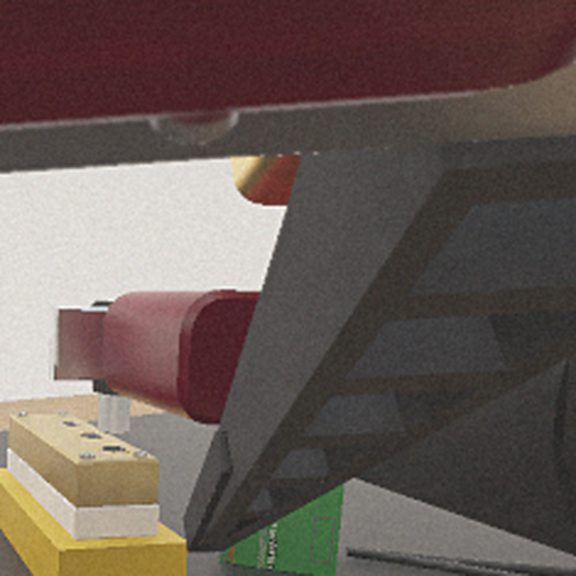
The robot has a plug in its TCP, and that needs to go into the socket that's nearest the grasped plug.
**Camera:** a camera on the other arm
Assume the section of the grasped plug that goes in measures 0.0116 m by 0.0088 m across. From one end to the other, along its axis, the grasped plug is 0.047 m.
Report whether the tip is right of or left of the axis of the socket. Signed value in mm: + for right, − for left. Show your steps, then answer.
Tip at (113, 431), socket at (116, 449)
Gap along the axis ≈ 6.7 mm
Pushed straight in, it lands at (112, 448)
Its miss has a component of 4.0 px left
Scale that way ≈ 2.62 px/mm
Offset = 4.0 / 2.62 = 1.5 mm
Final answer: -1.5
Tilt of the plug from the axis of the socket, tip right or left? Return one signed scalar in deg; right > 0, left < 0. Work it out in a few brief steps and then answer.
Tip at (113, 431)
10 mm back along its center line: (114, 405)
If it were straight, that would be at (114, 405)
The difference has a component of 0.0 px right
At about 2.64 px/mm, that's 0.0 / 2.64 = 0.0 mm
Its tail end leans asin(0.0 / 10) = 0° that way
Final answer: 0
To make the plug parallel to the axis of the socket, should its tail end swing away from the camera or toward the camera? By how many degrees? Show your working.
If it were straight, the plug would be seen about 80° from end-on
It's seen about 80° from end-on
Its tail end leans 80 - 80 = 0°
Final answer: 0°
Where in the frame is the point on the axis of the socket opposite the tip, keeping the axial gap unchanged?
(117, 432)
